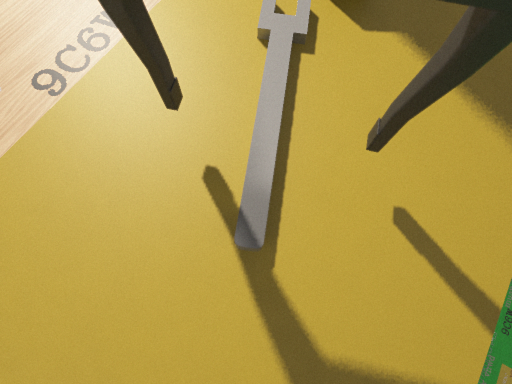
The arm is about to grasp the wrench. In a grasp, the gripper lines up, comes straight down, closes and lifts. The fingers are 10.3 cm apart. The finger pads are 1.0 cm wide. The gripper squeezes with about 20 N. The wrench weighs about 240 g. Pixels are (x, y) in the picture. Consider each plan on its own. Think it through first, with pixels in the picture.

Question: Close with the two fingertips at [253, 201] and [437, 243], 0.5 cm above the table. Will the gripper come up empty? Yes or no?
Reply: Way in: a finger hits the wrench at [254, 191].
Answer: Yes

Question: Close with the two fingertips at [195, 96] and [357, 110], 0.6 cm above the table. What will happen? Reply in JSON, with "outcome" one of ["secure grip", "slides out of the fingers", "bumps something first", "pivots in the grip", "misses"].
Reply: Way in: clear.
The fingers overlap it by 0.4 cm from their tips.
Width at the pads: 1.5 cm
Once gripped, the pads press on it head-on.
Weight: about 240 g
Center of mass: [272, 93], 0.9 cm horizontally from the middle of where it's gripped
The pads can hold that.
Answer: {"outcome": "secure grip"}

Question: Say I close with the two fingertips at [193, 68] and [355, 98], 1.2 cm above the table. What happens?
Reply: Way in: clear.
Between the pads: nothing. They close 0.3 cm short of it.
Answer: The fingers miss it, and close on air.

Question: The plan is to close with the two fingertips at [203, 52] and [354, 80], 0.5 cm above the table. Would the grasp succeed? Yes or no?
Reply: Way in: clear.
The fingers overlap it by 0.4 cm from their tips.
Width at the pads: 1.5 cm
Once gripped, the pads press on it head-on.
Weight: about 240 g
Center of mass: [272, 93], 2.2 cm horizontally from the middle of where it's gripped
The pads can hold that.
Answer: Yes

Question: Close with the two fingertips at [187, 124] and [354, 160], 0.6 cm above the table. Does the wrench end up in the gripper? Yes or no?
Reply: Way in: clear.
The fingers overlap it by 0.3 cm from their tips.
Width at the pads: 1.6 cm
Once gripped, the pads press on it about 5° from head-on.
Weight: about 240 g
Center of mass: [272, 93], 3.7 cm horizontally from the middle of where it's gripped
The pads can hold that.
Answer: Yes
